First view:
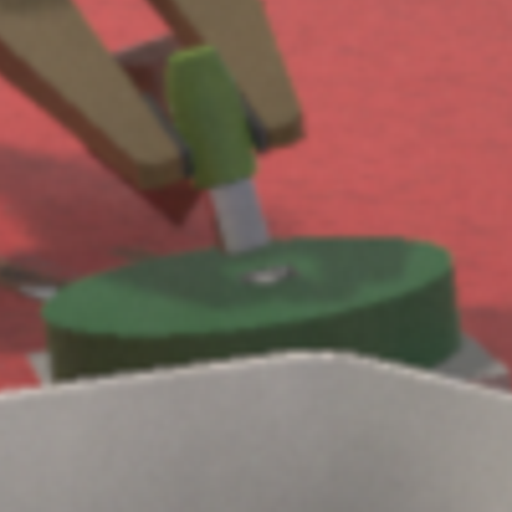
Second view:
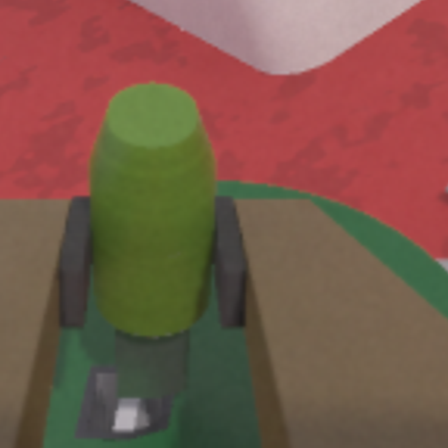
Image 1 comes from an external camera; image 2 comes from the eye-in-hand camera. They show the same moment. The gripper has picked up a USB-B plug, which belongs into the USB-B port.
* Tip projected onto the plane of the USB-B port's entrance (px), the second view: x=158, y=403
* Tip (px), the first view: x=244, y=248
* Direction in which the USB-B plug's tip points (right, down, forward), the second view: [0.00, 0.72, 0.70]
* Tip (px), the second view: x=152, y=369
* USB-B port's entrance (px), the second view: x=127, y=402
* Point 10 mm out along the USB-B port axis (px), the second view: x=114, y=336

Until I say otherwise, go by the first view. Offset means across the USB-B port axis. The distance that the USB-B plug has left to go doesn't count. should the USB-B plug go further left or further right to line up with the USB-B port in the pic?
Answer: further right

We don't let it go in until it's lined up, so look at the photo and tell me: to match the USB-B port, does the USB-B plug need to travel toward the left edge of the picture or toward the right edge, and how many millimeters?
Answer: Toward the right edge, 3.4 mm
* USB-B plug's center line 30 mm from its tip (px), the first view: x=198, y=78

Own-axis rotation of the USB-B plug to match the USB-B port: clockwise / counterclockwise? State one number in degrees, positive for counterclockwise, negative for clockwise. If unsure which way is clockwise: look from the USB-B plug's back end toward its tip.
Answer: -7
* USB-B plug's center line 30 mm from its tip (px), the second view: x=152, y=153
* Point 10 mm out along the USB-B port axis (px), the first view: x=259, y=217

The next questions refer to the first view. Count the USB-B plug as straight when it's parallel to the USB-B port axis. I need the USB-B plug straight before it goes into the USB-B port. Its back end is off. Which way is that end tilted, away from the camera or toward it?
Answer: Away from the camera.

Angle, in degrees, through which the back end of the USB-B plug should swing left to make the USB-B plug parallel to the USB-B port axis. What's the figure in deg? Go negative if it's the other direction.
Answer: -8

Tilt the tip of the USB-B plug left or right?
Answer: Left
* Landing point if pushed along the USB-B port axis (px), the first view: x=247, y=277
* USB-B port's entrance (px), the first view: x=267, y=274

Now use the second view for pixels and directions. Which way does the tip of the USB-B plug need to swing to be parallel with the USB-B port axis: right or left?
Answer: Right

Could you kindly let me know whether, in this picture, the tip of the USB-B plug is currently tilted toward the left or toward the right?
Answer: The tip is tilted toward the left.
